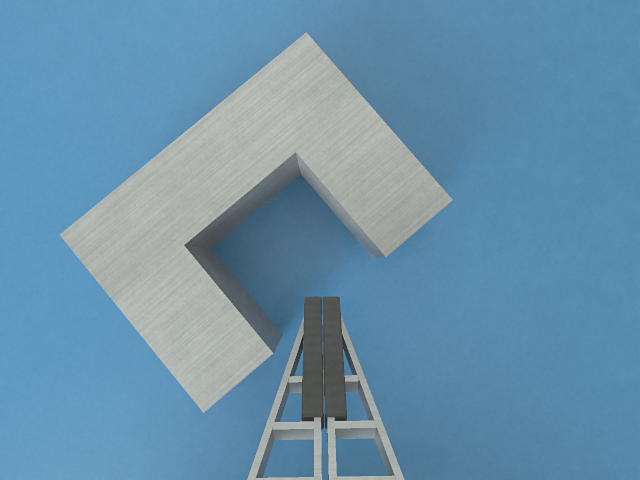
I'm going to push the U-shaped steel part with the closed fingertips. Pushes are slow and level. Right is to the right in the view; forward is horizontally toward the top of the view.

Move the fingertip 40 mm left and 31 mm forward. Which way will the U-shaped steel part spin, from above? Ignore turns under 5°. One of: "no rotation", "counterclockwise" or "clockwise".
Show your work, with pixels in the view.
The push goes from [322, 304] to [189, 198].
In the view, it goes mostly left.
The center of mass is at [253, 211]. Projected to the push's height, it's at [250, 208].
The push's line passes below the center of mass.
Pushing left, below the center of mass, turns it clockwise.
Answer: clockwise
